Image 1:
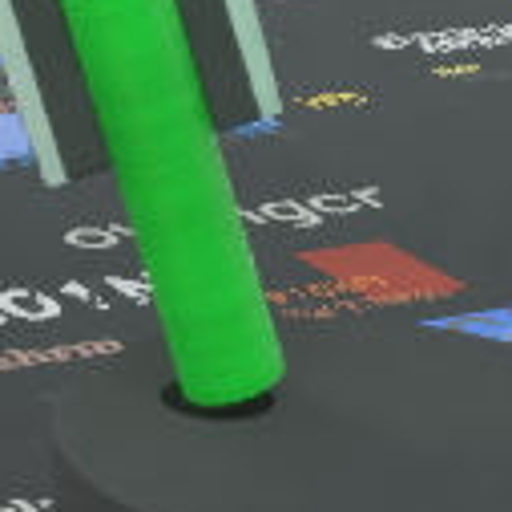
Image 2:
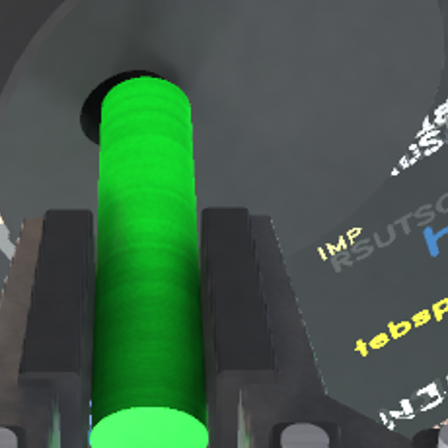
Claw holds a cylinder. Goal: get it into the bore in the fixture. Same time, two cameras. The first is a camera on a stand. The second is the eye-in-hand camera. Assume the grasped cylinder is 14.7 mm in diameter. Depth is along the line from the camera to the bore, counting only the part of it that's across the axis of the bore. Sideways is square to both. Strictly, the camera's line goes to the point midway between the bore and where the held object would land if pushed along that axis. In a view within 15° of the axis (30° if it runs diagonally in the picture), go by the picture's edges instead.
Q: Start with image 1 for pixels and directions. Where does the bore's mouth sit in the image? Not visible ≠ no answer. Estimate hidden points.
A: (216,398)

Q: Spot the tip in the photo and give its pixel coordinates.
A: (234,378)

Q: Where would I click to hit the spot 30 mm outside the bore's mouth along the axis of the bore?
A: (226,193)

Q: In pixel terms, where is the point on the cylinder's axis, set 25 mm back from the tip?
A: (184,218)

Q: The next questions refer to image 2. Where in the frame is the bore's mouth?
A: (127,110)

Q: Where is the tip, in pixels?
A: (145,111)

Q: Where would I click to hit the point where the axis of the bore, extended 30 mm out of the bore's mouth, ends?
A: (191,234)

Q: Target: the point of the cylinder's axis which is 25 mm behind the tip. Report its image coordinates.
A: (147,223)

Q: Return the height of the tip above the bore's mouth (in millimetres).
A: 2.5

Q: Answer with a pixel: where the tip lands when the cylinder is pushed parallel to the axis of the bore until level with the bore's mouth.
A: (141,102)

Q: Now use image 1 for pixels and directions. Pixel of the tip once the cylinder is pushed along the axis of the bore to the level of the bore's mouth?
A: (233,395)

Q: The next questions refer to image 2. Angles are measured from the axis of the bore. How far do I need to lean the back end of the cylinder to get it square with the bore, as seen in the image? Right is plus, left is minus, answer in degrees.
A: 18°

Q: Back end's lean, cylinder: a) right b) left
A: b

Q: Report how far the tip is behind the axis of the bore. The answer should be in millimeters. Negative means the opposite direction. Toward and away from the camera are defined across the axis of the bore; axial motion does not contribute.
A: -0.1

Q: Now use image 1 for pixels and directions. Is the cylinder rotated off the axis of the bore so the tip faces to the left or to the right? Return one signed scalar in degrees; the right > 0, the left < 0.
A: 18
